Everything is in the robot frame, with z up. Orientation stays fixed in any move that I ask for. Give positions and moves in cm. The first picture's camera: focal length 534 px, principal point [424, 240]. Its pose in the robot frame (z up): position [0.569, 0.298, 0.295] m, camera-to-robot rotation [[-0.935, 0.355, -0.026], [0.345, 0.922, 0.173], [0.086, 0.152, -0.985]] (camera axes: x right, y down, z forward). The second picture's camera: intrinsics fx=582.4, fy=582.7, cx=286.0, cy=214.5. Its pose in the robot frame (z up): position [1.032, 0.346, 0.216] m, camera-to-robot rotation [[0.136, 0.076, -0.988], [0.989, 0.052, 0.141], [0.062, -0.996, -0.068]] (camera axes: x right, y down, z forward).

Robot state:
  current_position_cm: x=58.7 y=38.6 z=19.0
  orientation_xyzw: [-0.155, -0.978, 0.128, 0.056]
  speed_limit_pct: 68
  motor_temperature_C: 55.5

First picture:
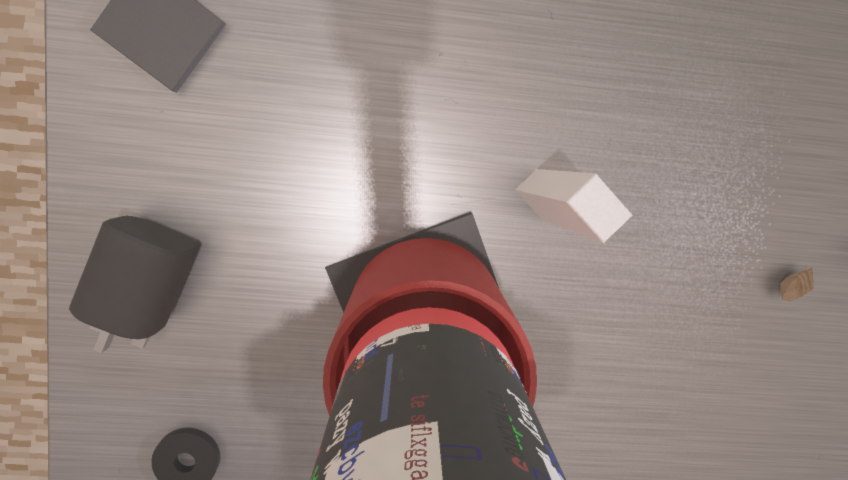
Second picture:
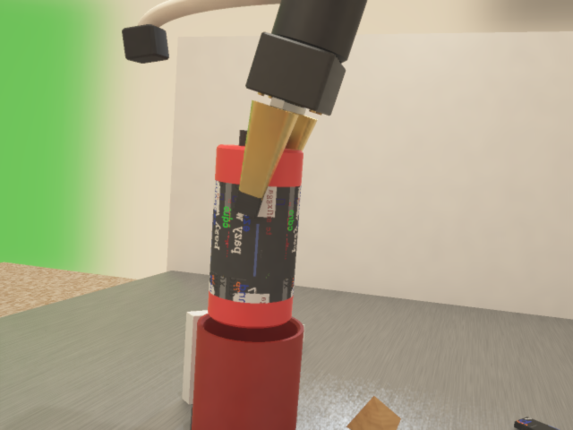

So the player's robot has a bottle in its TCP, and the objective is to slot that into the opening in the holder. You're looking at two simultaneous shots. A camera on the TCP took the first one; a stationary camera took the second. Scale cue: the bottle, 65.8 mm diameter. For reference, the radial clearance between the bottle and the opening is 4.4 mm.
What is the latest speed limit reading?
68%
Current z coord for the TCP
19.0
